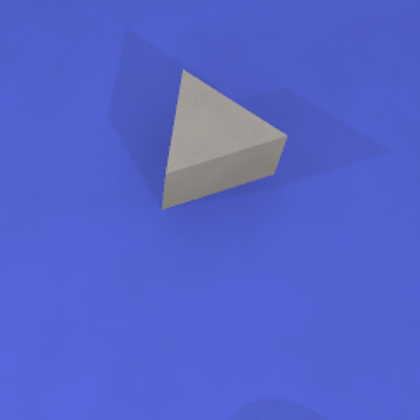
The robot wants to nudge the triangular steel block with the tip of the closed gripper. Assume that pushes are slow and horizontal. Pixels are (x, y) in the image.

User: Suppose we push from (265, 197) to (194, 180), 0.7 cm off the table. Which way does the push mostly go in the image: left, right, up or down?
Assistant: left

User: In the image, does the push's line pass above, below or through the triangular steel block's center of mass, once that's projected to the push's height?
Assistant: Below it

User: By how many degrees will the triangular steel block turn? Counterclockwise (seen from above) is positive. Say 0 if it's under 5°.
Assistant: -19
